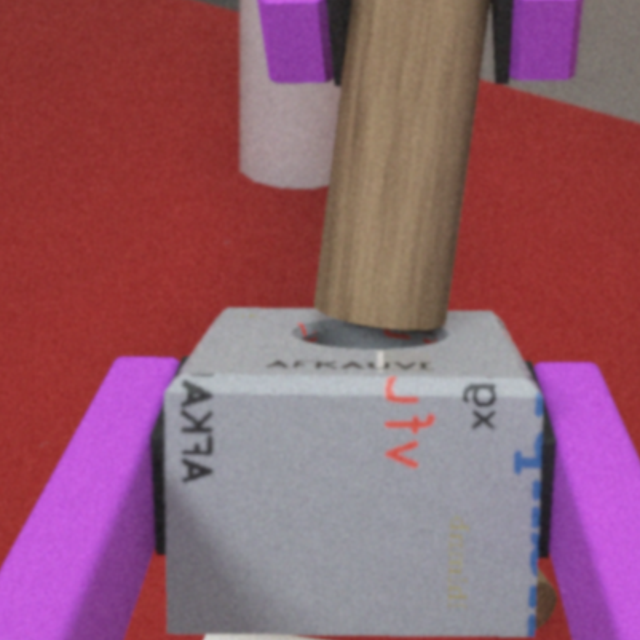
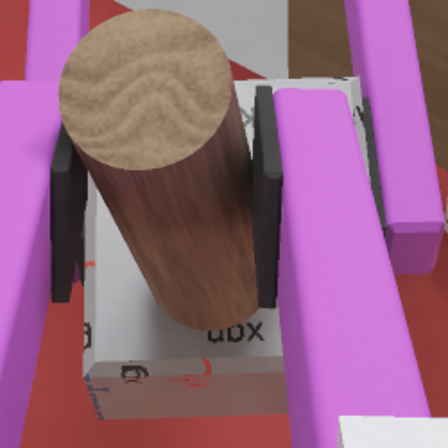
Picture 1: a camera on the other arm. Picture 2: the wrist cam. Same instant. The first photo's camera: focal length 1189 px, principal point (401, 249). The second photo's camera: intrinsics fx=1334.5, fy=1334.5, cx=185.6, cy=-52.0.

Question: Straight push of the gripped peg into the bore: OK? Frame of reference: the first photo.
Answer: No. Tilt the gripped peg's tail end 6 degrees left, pivoting on its tip. Shift the gripped peg 2 mm left and 5 mm toward the camera. Then guide it straight in.
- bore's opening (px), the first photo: (370, 332)
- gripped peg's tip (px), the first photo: (380, 313)
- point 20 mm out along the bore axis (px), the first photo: (372, 203)
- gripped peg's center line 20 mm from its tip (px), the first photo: (396, 188)
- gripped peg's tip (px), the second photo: (211, 266)
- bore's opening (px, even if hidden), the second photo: (219, 242)
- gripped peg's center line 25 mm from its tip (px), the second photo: (191, 214)
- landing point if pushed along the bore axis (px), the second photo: (211, 270)
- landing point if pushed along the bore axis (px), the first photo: (380, 326)
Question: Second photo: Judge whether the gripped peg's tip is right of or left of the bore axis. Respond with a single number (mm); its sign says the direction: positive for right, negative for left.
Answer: -1
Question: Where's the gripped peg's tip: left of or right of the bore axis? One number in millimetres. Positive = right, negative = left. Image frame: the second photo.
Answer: -1
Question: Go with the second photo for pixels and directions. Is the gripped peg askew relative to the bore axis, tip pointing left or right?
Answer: right
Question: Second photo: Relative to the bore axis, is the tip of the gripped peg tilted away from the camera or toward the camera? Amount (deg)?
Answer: 0 degrees
